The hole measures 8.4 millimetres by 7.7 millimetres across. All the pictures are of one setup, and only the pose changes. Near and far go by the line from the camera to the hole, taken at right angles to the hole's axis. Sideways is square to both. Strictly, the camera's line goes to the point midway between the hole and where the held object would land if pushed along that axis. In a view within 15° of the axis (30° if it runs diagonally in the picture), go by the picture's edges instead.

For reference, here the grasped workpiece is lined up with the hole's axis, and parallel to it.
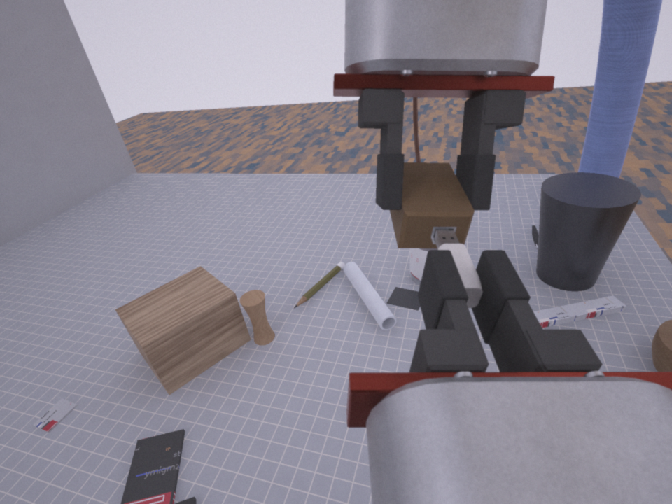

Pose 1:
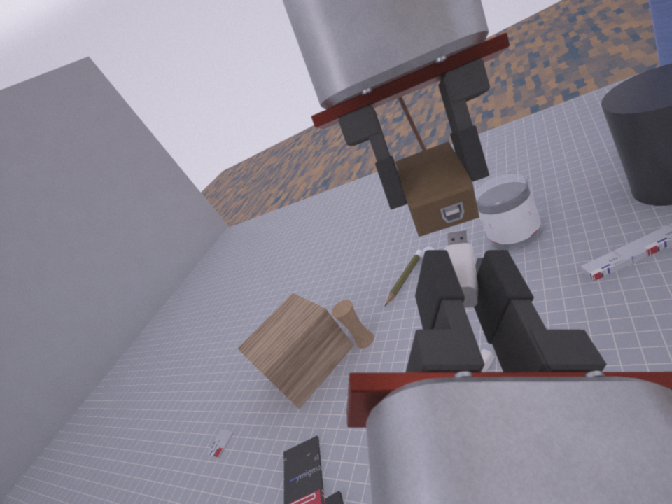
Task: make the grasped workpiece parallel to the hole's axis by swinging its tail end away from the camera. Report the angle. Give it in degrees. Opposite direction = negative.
+6.3
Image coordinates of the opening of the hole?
[452, 213]
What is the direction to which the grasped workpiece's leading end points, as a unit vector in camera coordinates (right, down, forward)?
[0.20, -0.63, 0.75]

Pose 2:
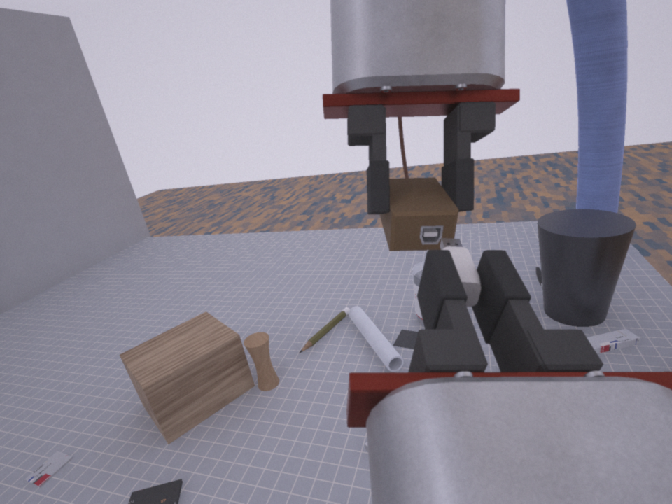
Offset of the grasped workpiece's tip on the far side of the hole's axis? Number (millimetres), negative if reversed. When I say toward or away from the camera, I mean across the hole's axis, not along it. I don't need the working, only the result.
+4.2
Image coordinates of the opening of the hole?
[431, 235]
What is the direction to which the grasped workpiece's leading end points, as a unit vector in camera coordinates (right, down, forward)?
[0.10, -0.51, 0.85]
